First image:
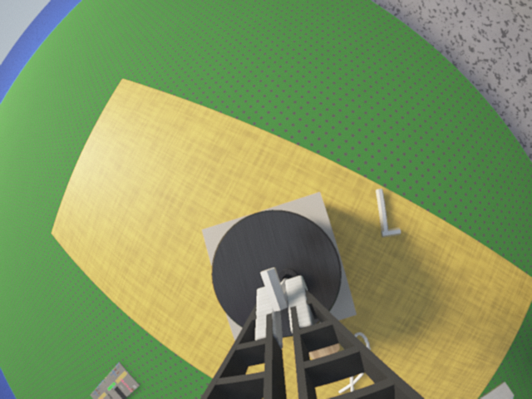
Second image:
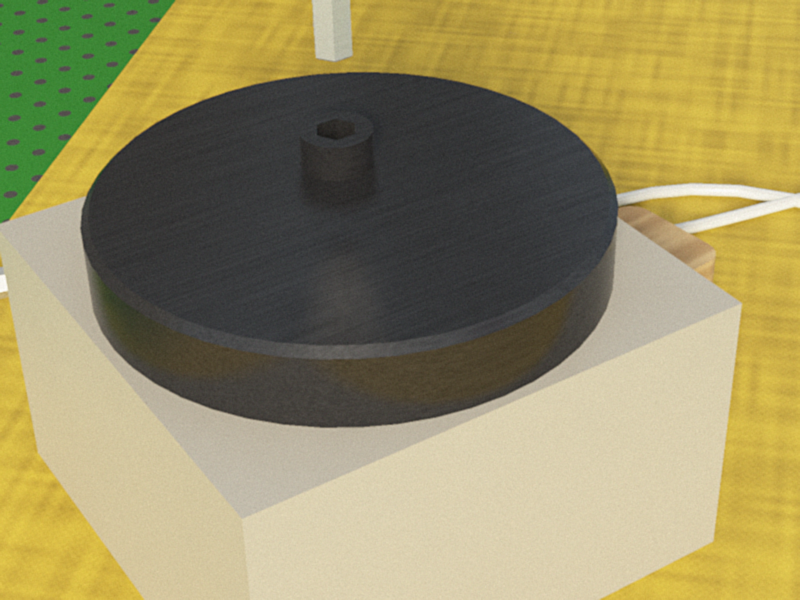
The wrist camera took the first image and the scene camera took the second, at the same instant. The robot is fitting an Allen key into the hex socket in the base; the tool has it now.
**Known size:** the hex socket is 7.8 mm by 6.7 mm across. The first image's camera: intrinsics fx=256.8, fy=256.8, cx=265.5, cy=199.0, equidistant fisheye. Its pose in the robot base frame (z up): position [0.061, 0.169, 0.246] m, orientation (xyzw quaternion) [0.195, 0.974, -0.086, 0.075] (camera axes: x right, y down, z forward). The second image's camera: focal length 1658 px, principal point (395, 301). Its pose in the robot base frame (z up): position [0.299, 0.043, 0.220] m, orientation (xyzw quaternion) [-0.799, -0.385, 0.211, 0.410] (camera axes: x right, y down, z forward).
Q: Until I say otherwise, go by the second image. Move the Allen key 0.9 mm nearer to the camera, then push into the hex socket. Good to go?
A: No. Roll the Allen key 2.3 degrees clockwise, as seen from its back end. Then make that move, and slide it straight in.
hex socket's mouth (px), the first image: (287, 279)
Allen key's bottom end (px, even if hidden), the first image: (286, 283)
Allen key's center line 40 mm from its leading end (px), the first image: (279, 299)
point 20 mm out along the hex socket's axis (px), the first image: (284, 285)
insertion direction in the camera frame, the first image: [0.18, 0.14, 0.97]
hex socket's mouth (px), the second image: (336, 129)
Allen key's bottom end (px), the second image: (333, 54)
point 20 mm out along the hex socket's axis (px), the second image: (331, 26)
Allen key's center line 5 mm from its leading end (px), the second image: (332, 27)
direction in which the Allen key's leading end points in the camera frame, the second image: [0.03, 0.83, 0.56]
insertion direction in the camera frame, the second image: [0.02, 0.82, 0.57]
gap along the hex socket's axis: 14.2 mm
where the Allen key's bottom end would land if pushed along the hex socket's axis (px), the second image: (337, 126)
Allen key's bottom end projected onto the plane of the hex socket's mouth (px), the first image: (289, 279)

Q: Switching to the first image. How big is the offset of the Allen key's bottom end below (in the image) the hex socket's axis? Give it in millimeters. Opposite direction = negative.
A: 0.4

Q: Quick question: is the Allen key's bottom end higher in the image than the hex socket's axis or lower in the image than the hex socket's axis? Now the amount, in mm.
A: lower, 0.4 mm
